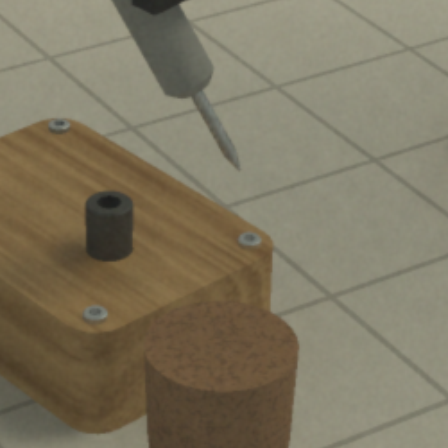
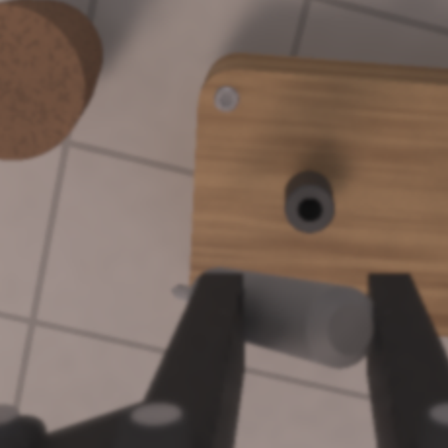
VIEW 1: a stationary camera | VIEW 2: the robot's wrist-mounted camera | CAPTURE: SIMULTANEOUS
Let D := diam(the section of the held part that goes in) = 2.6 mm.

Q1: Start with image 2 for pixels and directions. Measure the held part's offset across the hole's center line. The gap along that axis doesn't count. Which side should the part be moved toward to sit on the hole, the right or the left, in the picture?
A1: right
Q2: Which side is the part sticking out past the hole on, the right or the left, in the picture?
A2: left
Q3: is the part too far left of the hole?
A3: yes
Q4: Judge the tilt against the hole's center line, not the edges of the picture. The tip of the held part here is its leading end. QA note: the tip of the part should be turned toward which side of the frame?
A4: Right
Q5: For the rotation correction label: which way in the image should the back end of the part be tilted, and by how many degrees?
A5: Left, 25°
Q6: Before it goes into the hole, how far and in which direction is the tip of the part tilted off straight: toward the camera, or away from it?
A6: 18° away from the camera
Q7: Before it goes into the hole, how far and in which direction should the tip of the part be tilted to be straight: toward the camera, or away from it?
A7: 18° toward the camera
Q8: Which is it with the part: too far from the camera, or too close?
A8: Too far from the camera, 13.6 mm.
